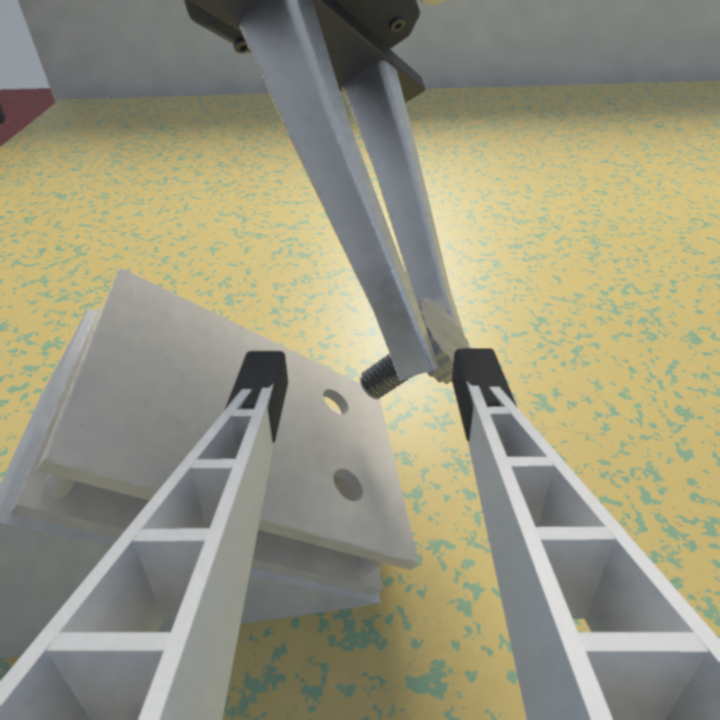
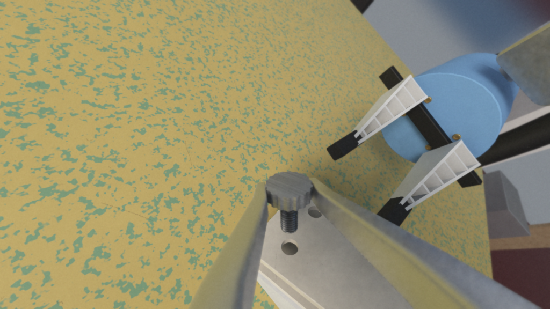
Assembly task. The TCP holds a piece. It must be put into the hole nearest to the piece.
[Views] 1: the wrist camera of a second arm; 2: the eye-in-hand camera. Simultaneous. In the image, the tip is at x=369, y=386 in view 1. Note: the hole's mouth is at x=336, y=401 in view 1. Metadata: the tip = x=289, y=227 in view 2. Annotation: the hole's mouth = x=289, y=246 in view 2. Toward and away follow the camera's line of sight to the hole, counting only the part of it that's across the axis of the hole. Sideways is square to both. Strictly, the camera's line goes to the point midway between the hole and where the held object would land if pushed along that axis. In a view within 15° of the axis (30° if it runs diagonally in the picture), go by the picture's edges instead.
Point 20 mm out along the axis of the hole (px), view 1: x=375, y=361
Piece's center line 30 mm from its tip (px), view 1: x=448, y=333
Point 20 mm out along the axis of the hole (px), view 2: x=290, y=226
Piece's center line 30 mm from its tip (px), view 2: x=288, y=183
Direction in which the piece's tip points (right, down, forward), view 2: [0.04, 0.90, 0.43]
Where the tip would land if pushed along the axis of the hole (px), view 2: x=288, y=240
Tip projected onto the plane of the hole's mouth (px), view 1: x=344, y=411
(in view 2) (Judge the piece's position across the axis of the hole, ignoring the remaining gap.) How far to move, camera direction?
4.1 mm toward the camera.
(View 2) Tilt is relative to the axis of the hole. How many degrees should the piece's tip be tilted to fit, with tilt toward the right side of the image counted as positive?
-2°
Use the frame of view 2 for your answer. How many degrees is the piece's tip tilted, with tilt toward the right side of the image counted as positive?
2°
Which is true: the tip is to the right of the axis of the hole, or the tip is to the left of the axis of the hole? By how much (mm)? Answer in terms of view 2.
Left, 0.7 mm
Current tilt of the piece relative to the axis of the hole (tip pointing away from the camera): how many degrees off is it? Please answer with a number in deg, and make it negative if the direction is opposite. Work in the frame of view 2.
-9
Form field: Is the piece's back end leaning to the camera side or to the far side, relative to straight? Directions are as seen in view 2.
The back end leans 9° to the far side.
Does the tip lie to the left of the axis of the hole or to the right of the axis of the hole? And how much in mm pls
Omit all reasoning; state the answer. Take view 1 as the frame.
Right, 4.0 mm
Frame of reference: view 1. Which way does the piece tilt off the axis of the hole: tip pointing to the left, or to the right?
Left
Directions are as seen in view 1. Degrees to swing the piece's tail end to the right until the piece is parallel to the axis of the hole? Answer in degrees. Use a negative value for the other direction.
-9
